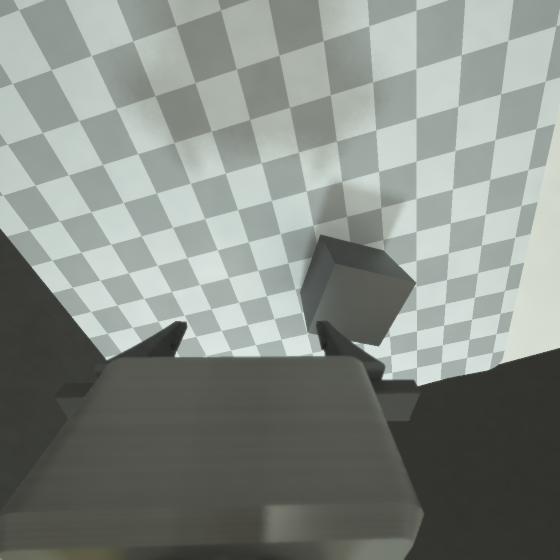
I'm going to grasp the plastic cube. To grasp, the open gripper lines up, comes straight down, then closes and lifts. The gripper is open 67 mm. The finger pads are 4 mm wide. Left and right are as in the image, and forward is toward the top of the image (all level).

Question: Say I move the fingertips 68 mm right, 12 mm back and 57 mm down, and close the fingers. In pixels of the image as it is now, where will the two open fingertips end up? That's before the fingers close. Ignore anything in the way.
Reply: (304, 287) and (393, 287)

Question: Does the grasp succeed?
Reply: Yes

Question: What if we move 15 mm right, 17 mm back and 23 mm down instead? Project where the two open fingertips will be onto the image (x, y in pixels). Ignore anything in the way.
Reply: (227, 322) and (332, 322)

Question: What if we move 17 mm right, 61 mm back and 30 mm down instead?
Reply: (236, 363) and (326, 362)
